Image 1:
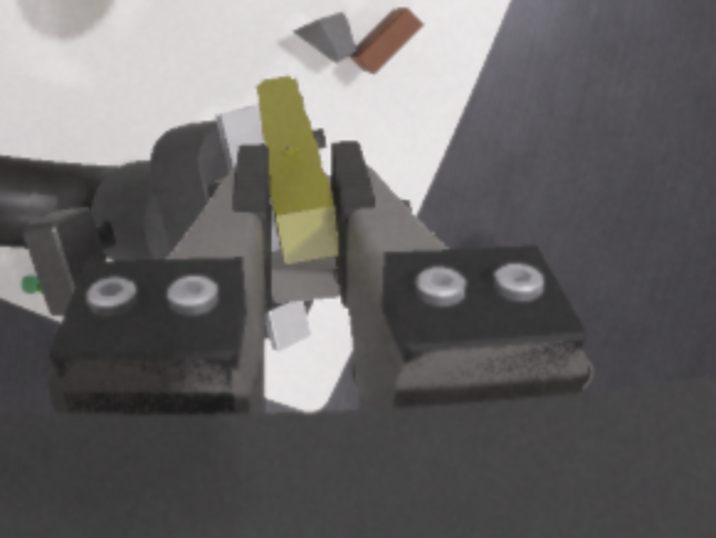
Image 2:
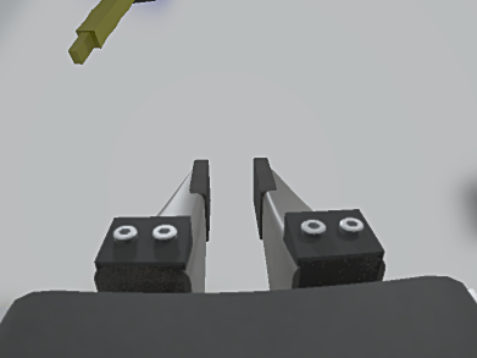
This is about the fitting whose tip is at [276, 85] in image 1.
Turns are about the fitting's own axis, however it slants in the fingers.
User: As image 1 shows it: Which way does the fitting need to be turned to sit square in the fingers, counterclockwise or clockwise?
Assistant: clockwise
